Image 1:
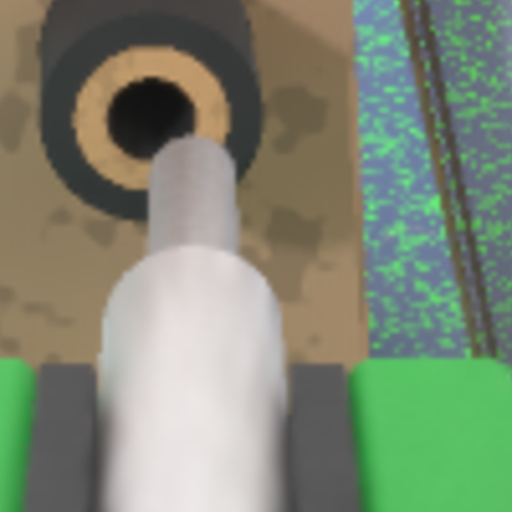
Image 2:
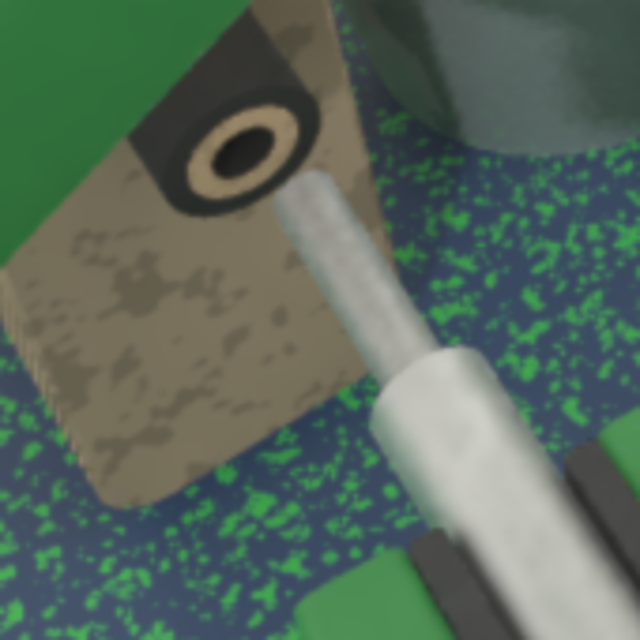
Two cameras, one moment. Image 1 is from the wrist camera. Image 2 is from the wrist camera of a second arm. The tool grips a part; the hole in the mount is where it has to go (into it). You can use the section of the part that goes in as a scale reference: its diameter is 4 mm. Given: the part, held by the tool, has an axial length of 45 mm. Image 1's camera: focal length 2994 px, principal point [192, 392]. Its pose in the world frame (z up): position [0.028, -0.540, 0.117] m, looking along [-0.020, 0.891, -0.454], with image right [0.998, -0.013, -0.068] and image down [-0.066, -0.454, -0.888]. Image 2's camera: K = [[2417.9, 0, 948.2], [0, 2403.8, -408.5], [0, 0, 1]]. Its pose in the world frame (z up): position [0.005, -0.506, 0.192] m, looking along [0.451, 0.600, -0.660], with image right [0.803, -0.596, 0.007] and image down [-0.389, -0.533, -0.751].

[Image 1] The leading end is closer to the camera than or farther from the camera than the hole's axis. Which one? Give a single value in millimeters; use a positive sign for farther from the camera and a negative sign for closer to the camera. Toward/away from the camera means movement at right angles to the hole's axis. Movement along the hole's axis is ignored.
1

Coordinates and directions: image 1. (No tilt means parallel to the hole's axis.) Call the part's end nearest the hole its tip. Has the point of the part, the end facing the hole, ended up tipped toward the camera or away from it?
Away from it

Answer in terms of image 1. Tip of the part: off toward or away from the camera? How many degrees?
Away, 2°
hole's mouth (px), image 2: [243, 152]
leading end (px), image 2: [298, 189]
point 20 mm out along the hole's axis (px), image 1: [164, 298]
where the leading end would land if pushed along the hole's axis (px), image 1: [189, 141]
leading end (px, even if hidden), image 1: [192, 171]
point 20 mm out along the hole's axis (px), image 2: [396, 378]
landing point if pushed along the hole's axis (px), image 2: [272, 150]
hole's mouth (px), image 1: [151, 119]
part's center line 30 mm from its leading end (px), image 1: [192, 458]
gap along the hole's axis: 4 mm
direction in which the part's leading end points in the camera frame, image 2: [-0.59, -0.51, 0.63]

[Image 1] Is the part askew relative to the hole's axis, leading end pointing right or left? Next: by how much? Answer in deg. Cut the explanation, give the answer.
right, 2 degrees

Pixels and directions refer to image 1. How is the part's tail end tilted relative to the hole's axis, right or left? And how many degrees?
left, 2 degrees

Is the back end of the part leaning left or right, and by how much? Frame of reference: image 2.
Left, 2°

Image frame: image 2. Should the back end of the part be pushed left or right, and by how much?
Right, 2°
